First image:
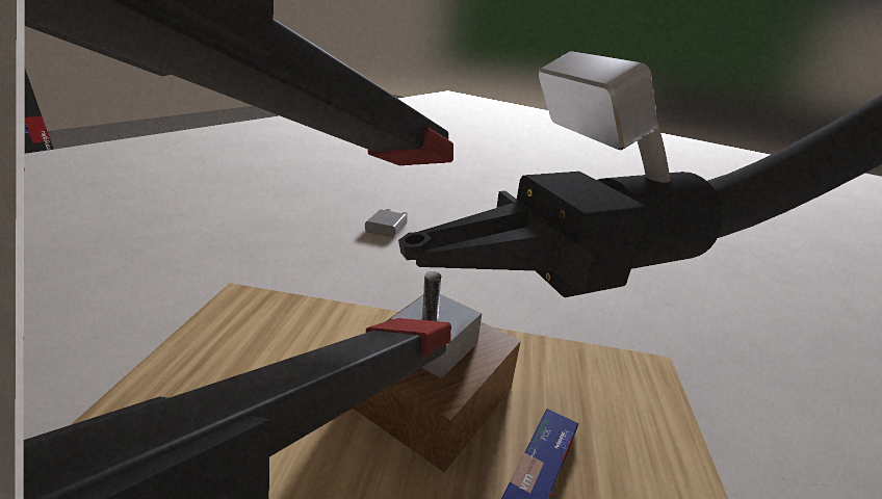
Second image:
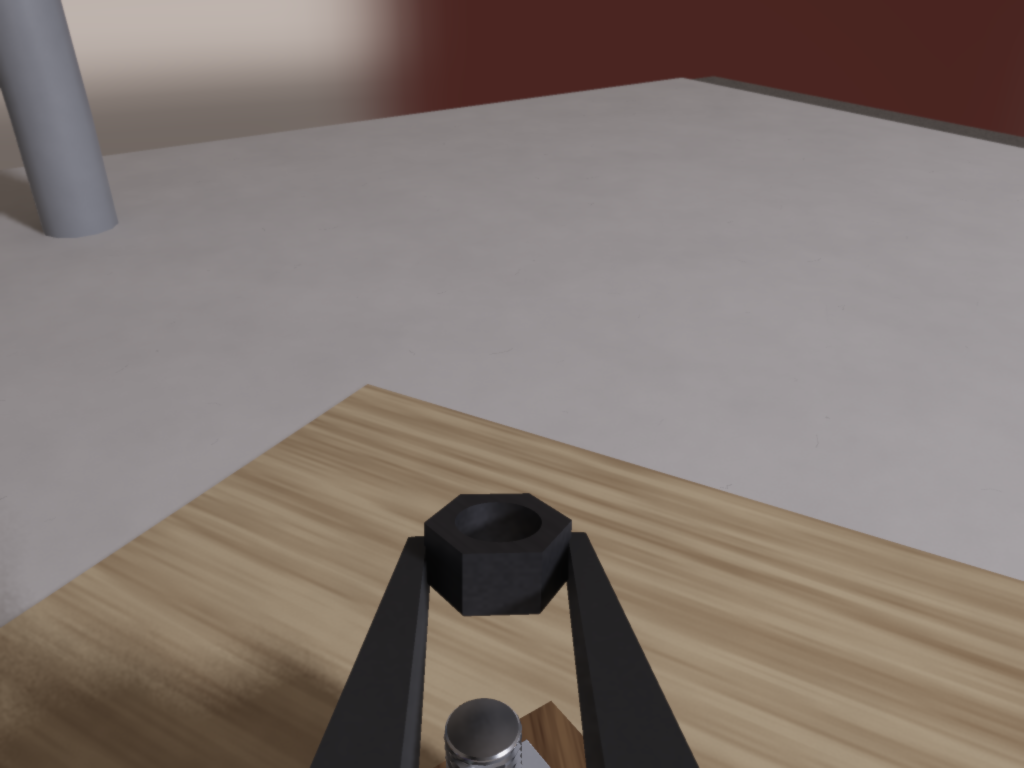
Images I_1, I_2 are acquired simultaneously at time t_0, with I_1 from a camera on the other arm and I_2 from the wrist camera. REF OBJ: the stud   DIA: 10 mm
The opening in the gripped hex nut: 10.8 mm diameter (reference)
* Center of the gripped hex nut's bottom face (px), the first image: (417, 252)
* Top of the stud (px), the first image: (433, 275)
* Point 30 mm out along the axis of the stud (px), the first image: (436, 228)
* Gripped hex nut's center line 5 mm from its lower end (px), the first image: (415, 244)
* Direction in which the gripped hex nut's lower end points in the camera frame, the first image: [0.12, 0.85, 0.51]
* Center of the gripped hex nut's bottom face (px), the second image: (497, 581)
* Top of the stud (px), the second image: (482, 726)
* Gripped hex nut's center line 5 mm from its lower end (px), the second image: (498, 546)
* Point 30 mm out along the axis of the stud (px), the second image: (475, 538)
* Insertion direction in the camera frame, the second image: [0.01, 0.88, 0.48]
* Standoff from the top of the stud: 15.3 mm
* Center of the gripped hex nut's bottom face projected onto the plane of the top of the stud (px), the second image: (499, 667)
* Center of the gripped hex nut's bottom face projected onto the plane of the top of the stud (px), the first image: (415, 275)

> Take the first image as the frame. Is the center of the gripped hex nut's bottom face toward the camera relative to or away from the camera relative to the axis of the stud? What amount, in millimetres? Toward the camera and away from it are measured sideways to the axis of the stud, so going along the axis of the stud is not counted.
Toward, 1.5 mm

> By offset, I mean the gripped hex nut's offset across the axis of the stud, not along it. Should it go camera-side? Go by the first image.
No.

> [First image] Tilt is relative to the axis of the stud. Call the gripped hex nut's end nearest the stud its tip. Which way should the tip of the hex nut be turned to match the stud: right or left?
Left

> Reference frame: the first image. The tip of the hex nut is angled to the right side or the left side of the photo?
It is angled to the right side.

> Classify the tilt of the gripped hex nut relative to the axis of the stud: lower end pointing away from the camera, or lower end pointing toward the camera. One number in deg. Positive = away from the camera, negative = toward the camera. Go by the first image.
2

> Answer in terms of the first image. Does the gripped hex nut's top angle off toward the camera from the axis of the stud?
Yes

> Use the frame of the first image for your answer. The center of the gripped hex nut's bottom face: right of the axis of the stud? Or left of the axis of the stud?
Left
